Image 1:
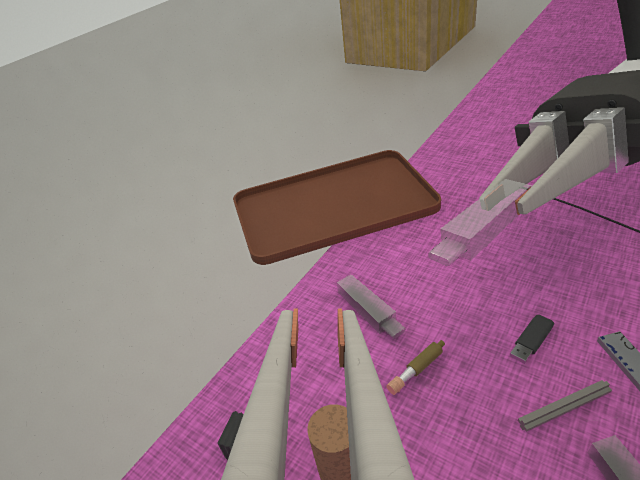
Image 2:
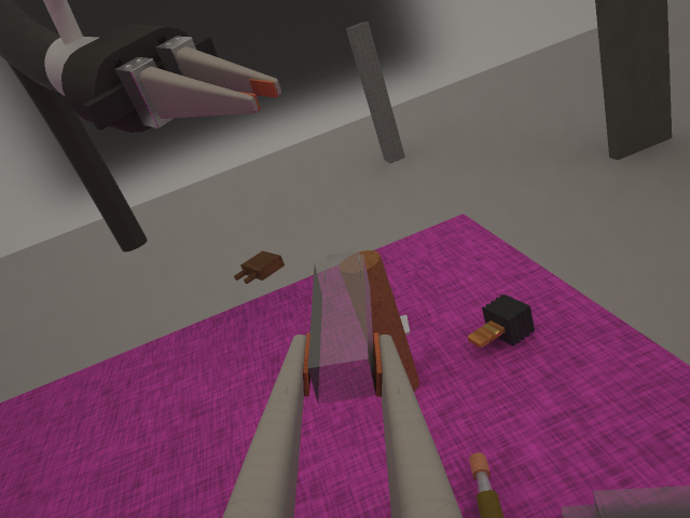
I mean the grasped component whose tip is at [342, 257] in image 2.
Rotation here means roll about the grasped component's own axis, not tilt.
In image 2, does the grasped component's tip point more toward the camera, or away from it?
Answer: away
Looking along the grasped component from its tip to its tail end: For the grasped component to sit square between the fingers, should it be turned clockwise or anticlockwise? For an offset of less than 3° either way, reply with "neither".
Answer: anticlockwise
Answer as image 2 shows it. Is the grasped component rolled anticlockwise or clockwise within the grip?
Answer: anticlockwise
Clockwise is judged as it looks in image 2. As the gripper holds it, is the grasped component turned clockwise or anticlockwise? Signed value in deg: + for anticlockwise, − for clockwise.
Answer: 11.2
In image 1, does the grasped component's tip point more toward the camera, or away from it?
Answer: toward
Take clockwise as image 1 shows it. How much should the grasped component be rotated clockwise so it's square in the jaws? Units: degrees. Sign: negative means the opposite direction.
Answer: -11.2
